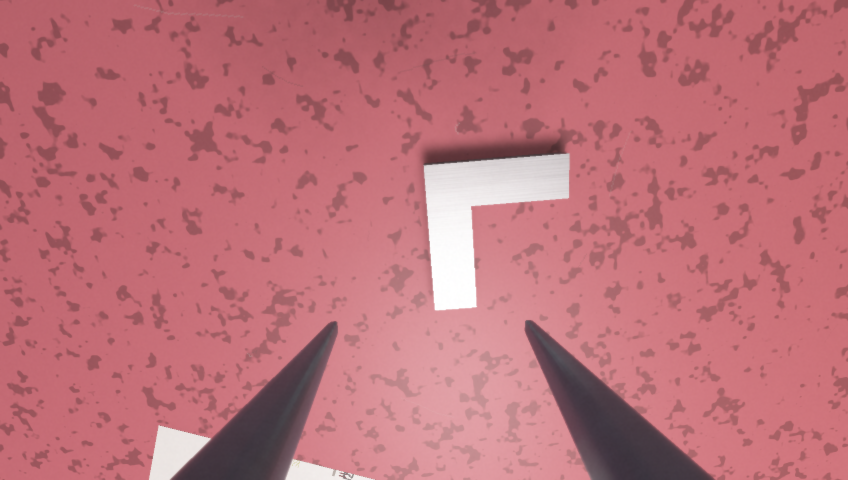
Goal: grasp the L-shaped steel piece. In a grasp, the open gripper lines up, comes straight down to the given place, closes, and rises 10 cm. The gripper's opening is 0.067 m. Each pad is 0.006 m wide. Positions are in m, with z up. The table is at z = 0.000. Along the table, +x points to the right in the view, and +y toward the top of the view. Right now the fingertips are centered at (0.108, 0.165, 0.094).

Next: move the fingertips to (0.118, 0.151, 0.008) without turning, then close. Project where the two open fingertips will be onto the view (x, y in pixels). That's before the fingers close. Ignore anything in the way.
(385, 278) and (505, 277)

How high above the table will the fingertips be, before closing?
0.008 m

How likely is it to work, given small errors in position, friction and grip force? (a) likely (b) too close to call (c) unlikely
a

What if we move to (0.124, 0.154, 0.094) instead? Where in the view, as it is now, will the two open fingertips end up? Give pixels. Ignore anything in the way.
(381, 354) and (564, 353)

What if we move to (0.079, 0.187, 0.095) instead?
(247, 269) and (442, 268)

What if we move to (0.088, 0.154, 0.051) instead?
(312, 305) and (457, 304)

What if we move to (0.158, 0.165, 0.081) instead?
(471, 311) and (644, 310)
